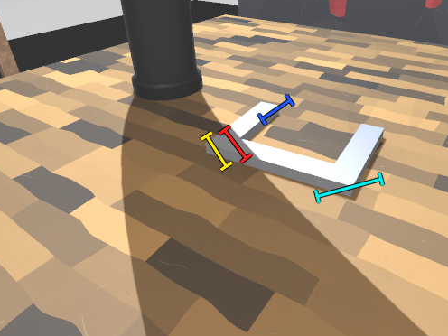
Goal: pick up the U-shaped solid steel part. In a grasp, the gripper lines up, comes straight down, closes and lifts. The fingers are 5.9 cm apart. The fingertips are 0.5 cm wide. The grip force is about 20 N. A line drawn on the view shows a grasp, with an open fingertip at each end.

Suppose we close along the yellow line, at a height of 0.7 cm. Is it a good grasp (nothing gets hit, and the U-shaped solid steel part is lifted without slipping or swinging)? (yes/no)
no
